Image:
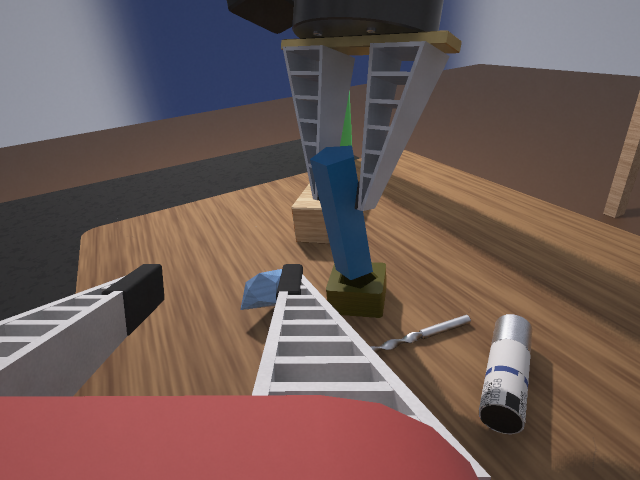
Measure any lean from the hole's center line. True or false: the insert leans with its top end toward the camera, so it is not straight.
True

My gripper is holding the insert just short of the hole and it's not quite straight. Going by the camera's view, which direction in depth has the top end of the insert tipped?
Toward the camera

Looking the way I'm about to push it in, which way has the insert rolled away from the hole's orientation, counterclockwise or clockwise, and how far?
Clockwise, 24°.

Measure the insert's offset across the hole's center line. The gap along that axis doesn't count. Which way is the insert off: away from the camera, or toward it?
toward

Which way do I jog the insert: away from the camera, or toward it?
away

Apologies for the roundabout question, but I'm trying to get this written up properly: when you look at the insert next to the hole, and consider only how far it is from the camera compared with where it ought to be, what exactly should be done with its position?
Move it farther from the camera

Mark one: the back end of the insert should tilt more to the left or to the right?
right
